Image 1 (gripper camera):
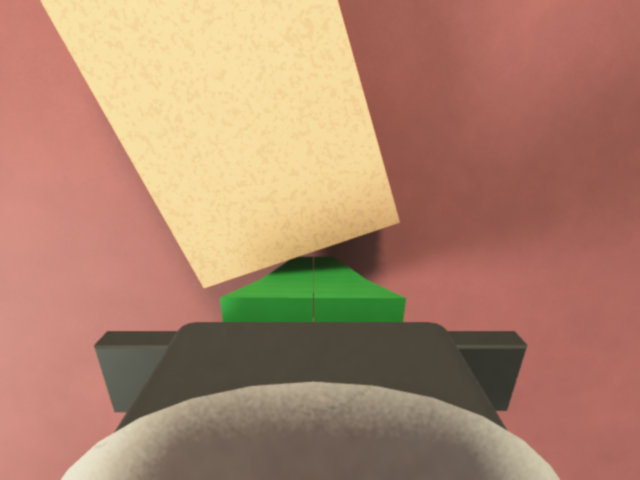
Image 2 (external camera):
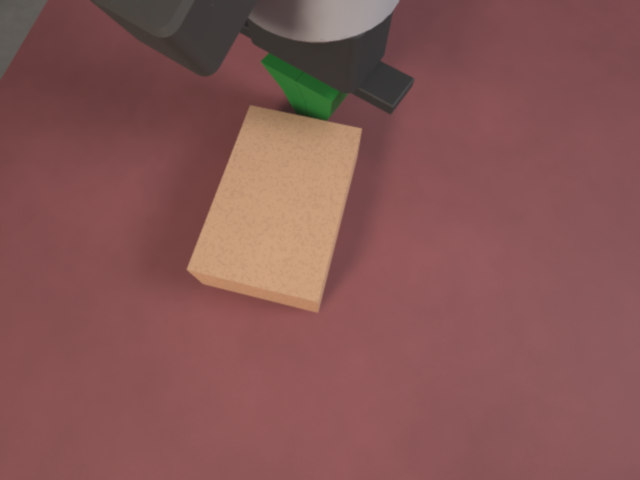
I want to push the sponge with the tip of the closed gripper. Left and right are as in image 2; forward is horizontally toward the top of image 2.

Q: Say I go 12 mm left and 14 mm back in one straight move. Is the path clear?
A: No.
